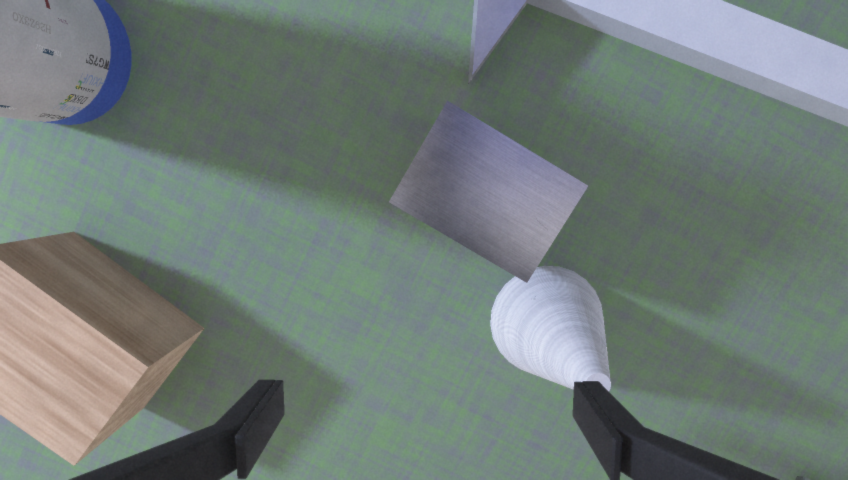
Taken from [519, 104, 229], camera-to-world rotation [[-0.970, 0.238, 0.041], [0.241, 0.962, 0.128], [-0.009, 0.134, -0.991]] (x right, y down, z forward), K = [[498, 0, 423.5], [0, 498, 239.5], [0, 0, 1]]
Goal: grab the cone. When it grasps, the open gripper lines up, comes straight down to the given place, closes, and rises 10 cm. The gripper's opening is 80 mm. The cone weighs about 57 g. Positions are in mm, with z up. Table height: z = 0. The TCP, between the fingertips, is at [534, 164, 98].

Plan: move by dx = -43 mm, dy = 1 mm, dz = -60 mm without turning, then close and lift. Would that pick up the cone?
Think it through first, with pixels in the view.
Open fingertips: [433, 306] and [637, 306]
Their height above the table: 38 mm
Way in: clear.
The fingers overlap it by 8 mm from their tips.
They only catch its edge, so the first finger pushes it aside.
Answer: No.
